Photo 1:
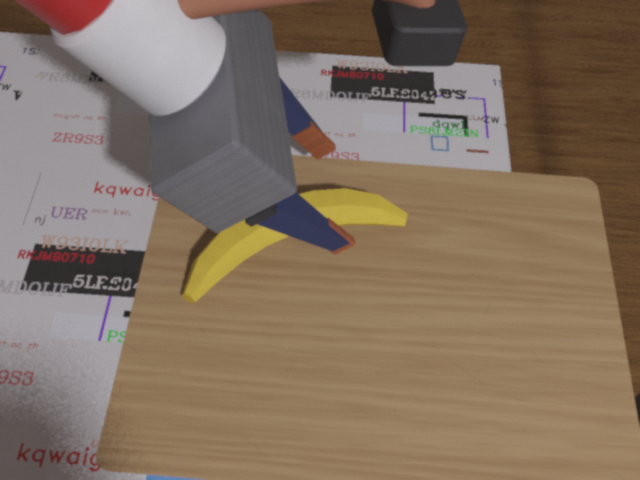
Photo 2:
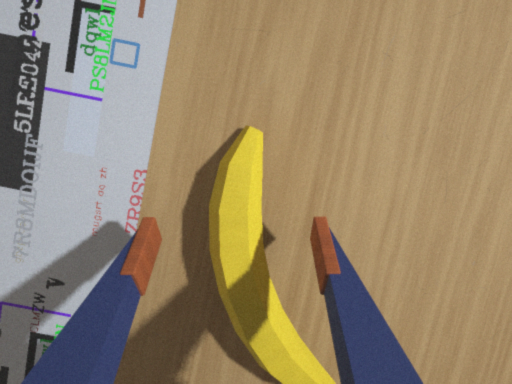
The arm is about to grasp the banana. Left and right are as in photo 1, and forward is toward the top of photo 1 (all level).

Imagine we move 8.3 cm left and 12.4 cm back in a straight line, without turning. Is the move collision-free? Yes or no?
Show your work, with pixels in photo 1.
Path of the gripper's tip: (334, 197) to (187, 373)
Height above the table: 2.5 cm to 2.5 cm
After 4.2 cm, a finger hits the banana at (281, 199).
Answer: No
